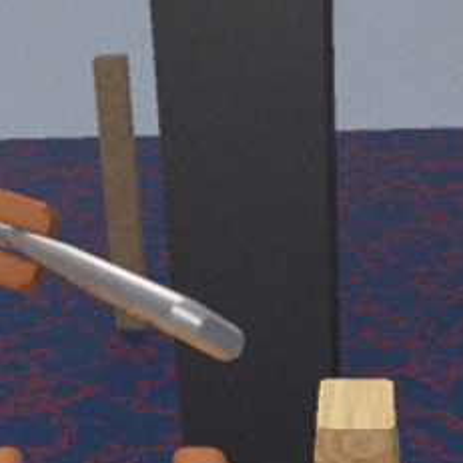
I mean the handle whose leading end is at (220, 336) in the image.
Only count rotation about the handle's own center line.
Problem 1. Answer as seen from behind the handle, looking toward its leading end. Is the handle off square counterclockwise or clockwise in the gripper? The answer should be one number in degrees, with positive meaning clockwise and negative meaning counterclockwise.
-14.3

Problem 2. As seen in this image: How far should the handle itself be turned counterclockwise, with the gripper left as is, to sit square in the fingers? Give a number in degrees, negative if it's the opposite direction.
14.3
